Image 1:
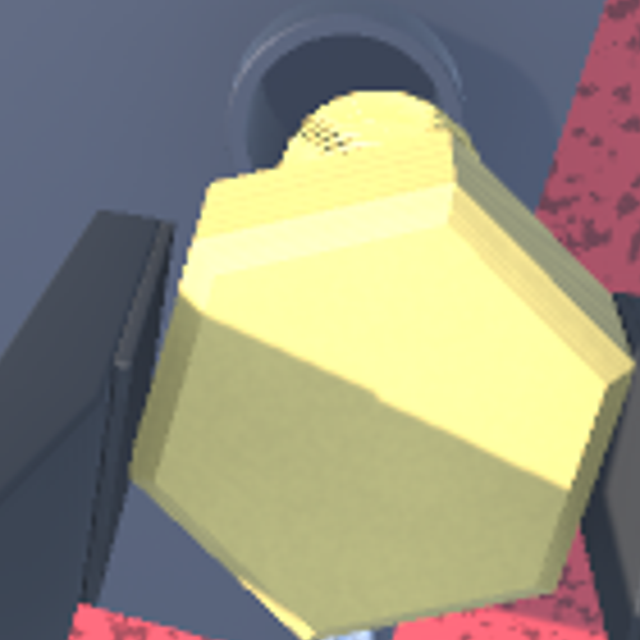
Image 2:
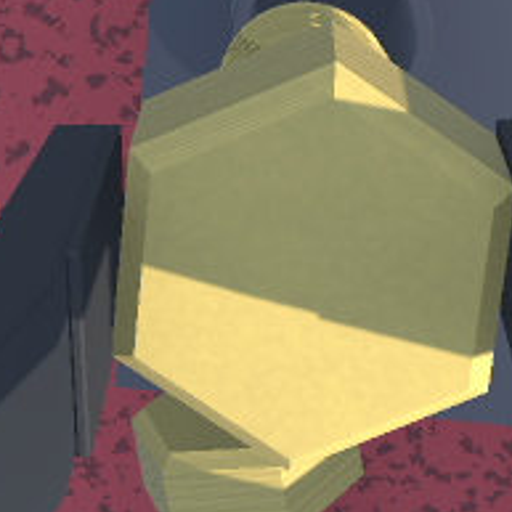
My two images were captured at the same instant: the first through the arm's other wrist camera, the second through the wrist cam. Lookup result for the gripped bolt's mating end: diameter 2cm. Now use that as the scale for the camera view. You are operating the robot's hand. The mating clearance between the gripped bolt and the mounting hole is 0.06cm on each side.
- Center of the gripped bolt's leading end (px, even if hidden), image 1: (379, 184)
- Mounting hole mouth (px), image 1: (345, 132)
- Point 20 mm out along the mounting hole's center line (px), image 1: (342, 195)
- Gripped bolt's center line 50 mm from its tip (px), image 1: (378, 432)
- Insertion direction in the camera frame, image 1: [0.02, -0.21, 0.98]
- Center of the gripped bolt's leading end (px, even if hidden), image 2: (304, 82)
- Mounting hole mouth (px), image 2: (331, 37)
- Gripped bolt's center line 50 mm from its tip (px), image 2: (311, 282)
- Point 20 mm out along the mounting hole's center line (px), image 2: (336, 93)
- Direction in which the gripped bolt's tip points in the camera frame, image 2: [0.00, -0.20, 0.98]
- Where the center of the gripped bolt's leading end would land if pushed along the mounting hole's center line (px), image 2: (303, 39)
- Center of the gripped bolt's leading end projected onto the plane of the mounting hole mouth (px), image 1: (379, 136)
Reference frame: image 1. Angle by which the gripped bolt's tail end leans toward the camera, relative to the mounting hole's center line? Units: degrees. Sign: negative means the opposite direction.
-1
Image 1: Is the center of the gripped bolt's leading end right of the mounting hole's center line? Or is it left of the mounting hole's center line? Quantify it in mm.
Right, 3.5 mm
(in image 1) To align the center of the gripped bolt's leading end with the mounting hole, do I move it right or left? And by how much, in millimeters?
Left, 3.5 mm
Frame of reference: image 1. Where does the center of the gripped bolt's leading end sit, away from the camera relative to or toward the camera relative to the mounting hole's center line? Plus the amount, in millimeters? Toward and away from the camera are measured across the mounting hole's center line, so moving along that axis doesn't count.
Away, 0.3 mm
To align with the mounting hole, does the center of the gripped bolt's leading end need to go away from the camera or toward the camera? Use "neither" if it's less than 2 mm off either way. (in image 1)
neither
